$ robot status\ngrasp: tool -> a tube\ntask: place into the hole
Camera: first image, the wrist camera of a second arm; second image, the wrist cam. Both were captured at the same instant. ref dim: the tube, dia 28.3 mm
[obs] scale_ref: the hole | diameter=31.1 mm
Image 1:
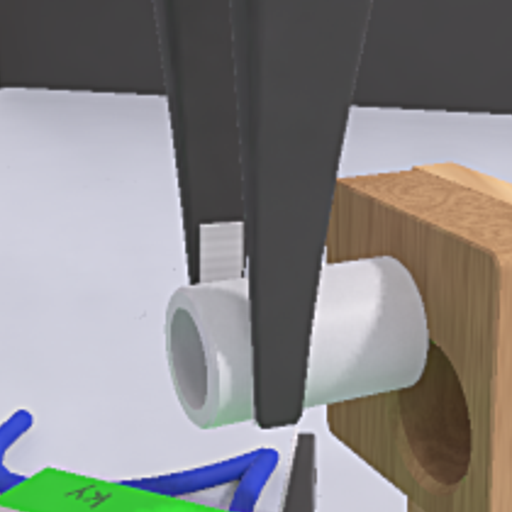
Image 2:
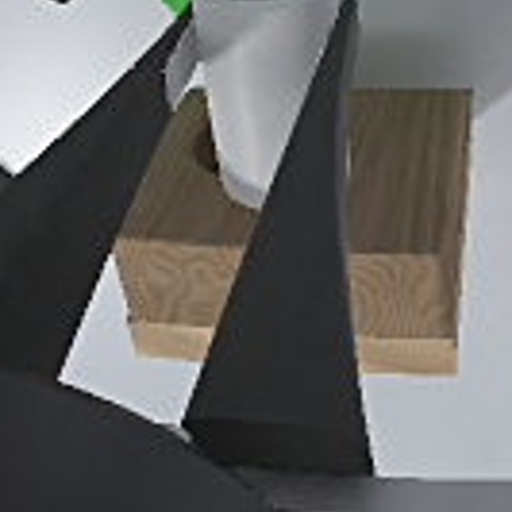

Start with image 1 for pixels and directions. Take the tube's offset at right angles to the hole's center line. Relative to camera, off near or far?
Far

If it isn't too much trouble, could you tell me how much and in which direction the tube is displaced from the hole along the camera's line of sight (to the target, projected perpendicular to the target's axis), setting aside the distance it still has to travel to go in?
2.8 mm away from the camera

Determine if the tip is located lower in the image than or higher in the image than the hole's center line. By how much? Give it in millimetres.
20.6 mm higher

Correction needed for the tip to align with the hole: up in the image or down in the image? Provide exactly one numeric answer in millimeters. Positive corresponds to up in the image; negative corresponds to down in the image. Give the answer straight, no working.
-20.6

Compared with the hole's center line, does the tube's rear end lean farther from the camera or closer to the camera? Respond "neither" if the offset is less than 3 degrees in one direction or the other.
neither
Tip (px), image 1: (393, 322)
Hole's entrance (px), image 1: (426, 414)
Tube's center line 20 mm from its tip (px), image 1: (308, 337)
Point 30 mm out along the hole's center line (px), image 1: (297, 443)
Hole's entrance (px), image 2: (255, 135)
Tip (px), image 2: (286, 172)
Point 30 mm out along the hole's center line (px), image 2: (239, 21)
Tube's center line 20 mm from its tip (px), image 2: (274, 93)
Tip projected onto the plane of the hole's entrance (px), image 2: (287, 179)
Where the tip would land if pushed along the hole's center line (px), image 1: (400, 320)
